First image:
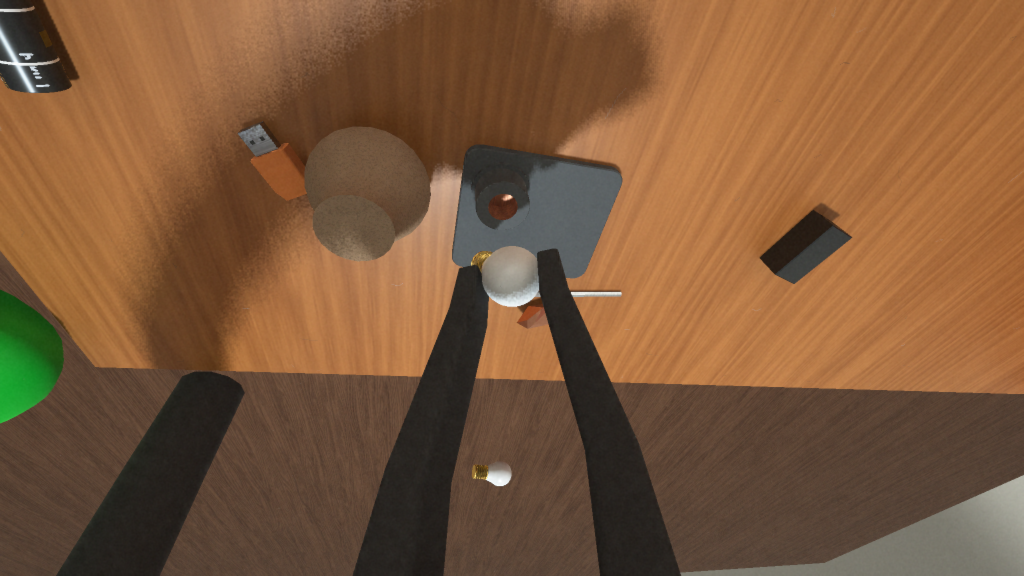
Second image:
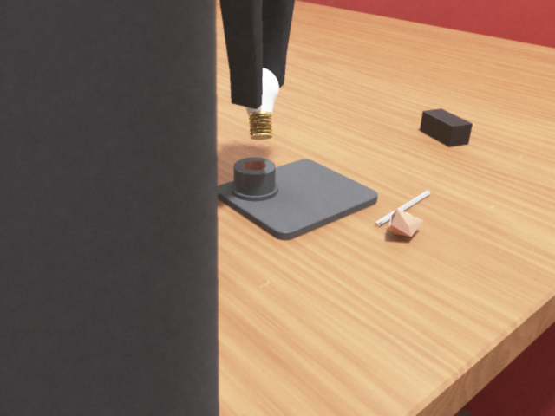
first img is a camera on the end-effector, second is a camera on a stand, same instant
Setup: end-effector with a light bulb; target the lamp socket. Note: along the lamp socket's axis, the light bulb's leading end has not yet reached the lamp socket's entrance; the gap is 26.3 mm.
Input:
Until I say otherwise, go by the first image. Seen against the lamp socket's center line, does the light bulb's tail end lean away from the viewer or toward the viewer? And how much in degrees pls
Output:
26° toward
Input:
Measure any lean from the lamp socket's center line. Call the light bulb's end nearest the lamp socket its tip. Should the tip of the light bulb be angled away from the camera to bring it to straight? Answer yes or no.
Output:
no
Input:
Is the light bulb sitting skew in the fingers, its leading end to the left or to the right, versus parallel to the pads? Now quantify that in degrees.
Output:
34° left
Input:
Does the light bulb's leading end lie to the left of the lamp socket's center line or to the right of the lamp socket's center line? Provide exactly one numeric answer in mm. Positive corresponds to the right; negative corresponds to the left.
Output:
-12
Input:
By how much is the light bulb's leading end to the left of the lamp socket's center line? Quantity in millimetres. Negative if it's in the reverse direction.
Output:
+12
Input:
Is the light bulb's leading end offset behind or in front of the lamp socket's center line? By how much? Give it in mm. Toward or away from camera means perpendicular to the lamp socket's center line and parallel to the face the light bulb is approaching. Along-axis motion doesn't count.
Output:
14 mm behind
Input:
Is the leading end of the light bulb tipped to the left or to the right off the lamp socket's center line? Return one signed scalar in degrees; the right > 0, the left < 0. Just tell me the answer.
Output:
-23
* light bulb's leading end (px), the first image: [483, 264]
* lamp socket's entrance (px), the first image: [503, 207]
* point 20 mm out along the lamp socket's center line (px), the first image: [506, 229]
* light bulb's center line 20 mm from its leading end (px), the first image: [502, 272]
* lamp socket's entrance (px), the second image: [254, 165]
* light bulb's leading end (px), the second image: [261, 137]
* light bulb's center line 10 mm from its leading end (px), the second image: [260, 120]
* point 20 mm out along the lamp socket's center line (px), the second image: [254, 136]
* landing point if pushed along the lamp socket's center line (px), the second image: [261, 177]
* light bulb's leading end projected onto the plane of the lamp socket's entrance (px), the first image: [482, 233]
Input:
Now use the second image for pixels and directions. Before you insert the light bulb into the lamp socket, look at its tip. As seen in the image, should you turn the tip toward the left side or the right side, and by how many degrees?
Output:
The left side, 4 degrees
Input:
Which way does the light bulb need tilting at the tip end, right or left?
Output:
Left
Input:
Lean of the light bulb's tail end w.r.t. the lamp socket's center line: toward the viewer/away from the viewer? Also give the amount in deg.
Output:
34° away
